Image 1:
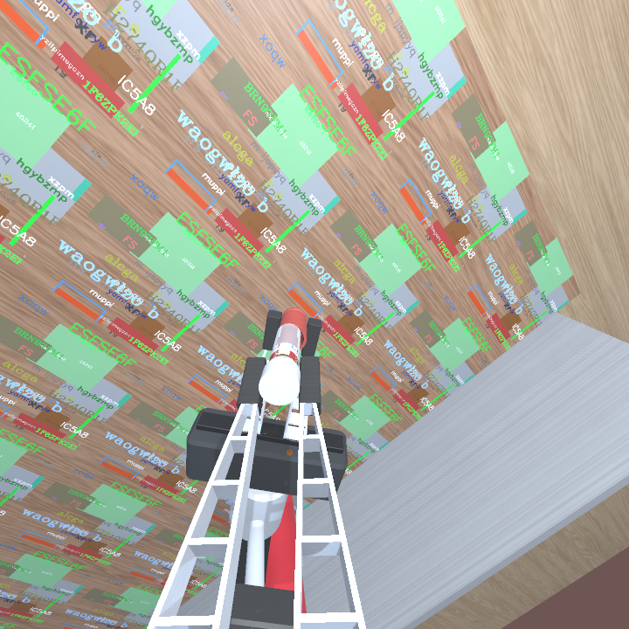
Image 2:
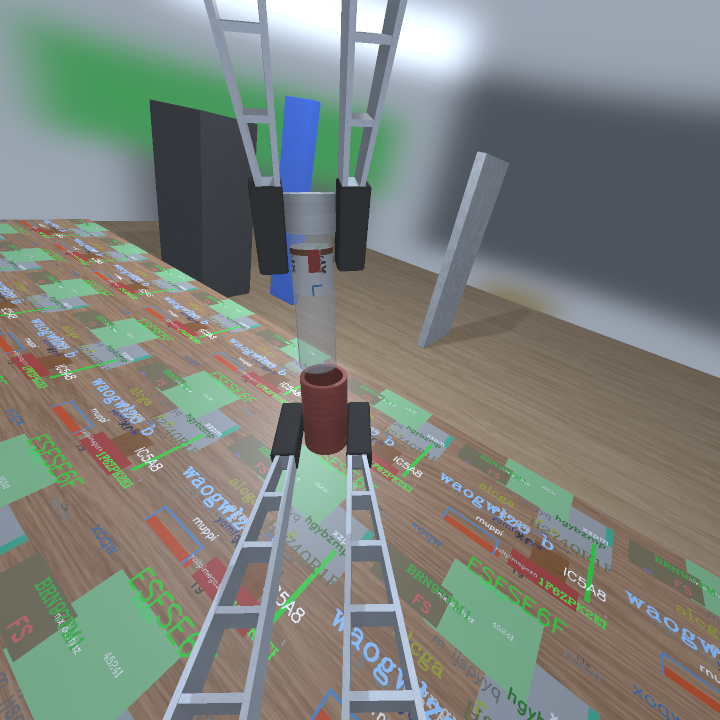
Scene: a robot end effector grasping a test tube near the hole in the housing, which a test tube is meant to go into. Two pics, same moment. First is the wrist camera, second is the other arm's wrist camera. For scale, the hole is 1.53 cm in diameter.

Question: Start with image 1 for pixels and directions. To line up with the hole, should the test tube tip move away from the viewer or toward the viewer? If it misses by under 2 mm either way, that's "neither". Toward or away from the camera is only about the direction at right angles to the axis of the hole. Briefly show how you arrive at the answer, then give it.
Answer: Image 1: tip at (289, 333), hole at (291, 338)
Image 2: tip at (318, 366), hole at (323, 375)
Let g be the gap along the axis, d the offset away from image 1's camera, and s the offset to the right in image 1
s ≈ -2.2 mm
In image 1 it looks -2.8 mm out along the axis: 0.43 g + 0.9 d + 0.01 s = -2.8
In image 2 it looks 3.8 mm out along the axis: 0.85 g - 0.52 d - 0.03 s = 3.8
Solving: g = 1.9 mm, d = -4.0 mm
Answer: Away
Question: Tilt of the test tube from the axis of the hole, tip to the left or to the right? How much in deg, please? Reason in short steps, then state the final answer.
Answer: Tip at (289, 333)
50 mm back along its center line: (281, 373)
If it were straight, that would be at (282, 377)
The difference has a component of 1.0 px to the left
At about 2.13 px/mm, that's 1.0 / 2.13 = 0.5 mm
Its rear end leans asin(0.5 / 50) = 1° that way, so its tip points to the right
Answer: Right, 1°
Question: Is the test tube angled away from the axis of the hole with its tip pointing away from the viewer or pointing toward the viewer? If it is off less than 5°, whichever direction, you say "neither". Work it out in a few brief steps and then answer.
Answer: If it were straight, the test tube would be seen about 25° from end-on
It's seen about 22° from end-on
Its rear end leans 25 - 22 = 3° toward the viewer, so its tip points away from the viewer
Answer: neither
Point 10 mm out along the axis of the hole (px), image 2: (322, 353)
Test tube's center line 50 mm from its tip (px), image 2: (310, 235)
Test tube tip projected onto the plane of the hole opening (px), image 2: (318, 370)
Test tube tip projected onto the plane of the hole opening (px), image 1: (289, 332)
